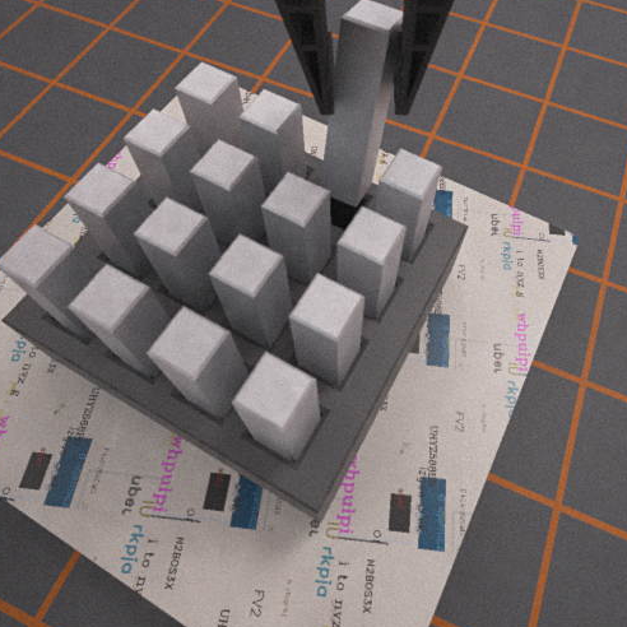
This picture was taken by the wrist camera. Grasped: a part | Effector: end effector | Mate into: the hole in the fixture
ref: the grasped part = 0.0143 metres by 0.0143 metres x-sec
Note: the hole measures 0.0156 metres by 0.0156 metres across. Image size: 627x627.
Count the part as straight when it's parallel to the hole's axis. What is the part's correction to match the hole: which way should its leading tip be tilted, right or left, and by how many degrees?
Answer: Right, 6 degrees
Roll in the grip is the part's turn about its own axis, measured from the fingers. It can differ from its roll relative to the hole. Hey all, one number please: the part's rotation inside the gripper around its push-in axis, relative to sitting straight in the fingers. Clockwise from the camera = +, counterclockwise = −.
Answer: 24°
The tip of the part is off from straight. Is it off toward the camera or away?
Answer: toward
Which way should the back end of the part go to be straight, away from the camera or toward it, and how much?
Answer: Toward the camera, 11 degrees.
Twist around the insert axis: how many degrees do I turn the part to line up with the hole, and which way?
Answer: 3°, clockwise
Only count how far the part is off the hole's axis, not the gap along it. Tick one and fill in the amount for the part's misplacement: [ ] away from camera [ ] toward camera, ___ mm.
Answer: Away from camera, 4.4 mm
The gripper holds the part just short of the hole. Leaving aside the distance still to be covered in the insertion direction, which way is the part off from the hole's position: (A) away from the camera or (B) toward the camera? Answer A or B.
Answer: A
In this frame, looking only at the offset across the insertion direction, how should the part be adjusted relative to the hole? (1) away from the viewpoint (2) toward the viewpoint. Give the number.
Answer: 2
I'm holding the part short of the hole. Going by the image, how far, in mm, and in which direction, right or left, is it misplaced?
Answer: 2.6 mm, right
